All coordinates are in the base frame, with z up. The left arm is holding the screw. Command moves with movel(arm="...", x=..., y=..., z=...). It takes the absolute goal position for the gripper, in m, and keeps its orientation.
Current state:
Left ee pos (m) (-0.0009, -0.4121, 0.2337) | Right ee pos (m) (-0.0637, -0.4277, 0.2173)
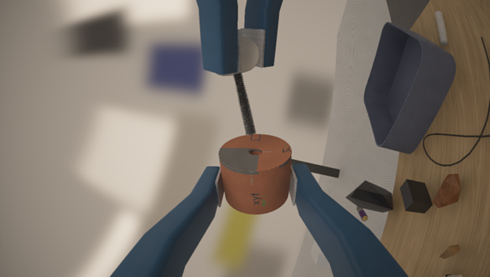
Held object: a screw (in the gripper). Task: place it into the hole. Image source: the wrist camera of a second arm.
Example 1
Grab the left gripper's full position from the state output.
(-0.0009, -0.4121, 0.2337)
